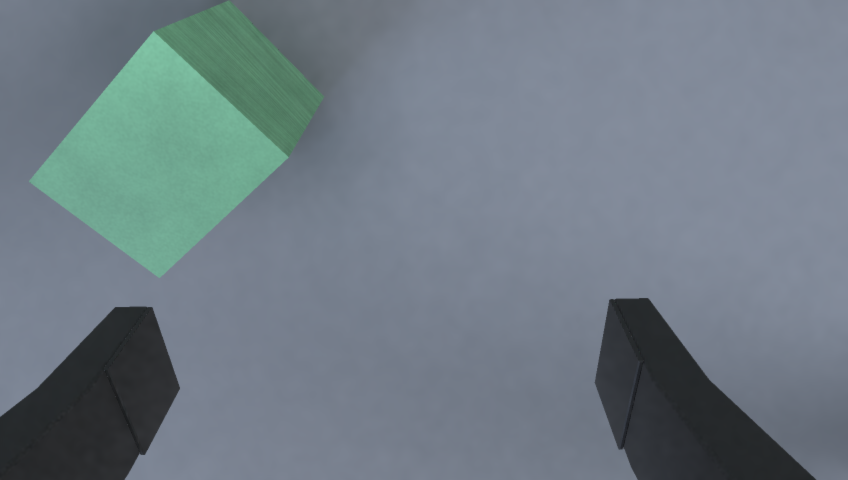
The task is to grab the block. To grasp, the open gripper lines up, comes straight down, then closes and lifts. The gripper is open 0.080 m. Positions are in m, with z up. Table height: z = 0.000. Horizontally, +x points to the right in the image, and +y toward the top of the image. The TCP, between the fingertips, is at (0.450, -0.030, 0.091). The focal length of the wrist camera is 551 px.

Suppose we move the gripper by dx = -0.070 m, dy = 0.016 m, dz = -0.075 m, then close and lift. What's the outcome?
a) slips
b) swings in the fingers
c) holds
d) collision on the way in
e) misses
d
